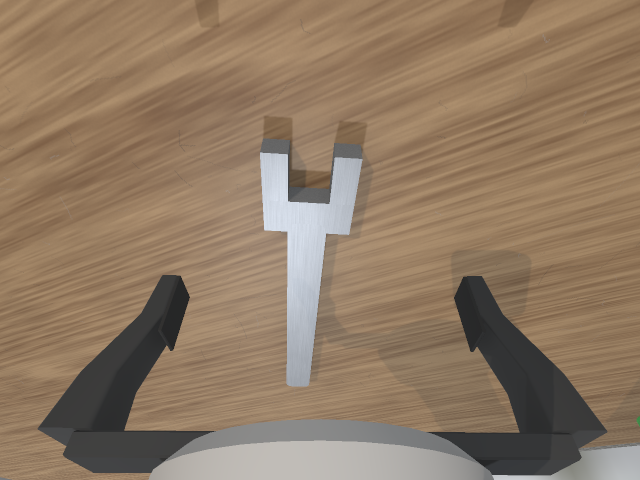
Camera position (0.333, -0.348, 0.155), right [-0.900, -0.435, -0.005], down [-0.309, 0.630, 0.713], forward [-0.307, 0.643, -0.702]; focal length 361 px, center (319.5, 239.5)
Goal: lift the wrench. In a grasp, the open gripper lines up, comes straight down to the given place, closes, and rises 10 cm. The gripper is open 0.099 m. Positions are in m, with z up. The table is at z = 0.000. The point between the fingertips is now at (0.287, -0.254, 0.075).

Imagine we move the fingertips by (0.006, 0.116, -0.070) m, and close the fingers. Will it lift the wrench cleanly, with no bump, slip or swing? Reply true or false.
false

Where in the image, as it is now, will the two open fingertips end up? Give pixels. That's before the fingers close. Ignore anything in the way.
(171, 293) and (312, 294)

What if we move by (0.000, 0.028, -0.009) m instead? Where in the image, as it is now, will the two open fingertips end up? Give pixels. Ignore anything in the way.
(178, 304) and (409, 305)

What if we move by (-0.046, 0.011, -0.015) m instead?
(293, 300) and (513, 301)
